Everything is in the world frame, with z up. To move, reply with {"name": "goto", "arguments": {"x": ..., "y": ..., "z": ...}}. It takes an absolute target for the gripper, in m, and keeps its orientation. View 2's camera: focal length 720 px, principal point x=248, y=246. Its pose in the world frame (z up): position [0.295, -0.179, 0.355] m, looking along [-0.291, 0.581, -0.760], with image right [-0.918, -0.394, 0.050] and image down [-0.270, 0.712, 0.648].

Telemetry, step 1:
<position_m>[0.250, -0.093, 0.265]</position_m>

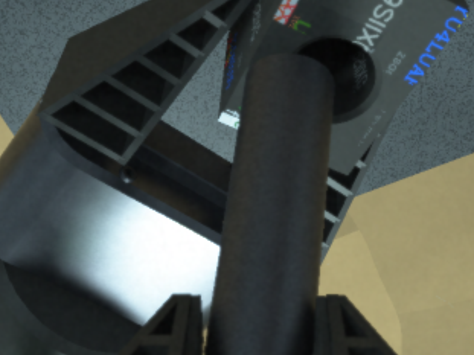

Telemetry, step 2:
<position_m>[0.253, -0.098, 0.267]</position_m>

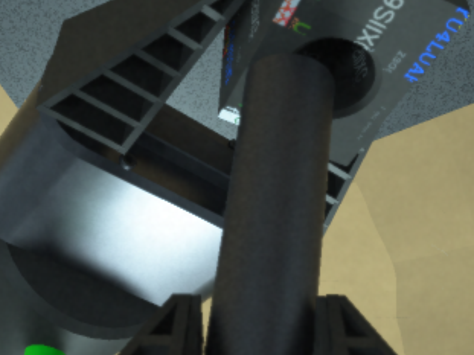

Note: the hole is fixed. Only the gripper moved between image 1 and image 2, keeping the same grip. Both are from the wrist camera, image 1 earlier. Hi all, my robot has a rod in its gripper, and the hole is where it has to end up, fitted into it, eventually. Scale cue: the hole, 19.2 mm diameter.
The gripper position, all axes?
[0.253, -0.098, 0.267]
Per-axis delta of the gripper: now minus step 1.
[0.003, -0.005, 0.002]
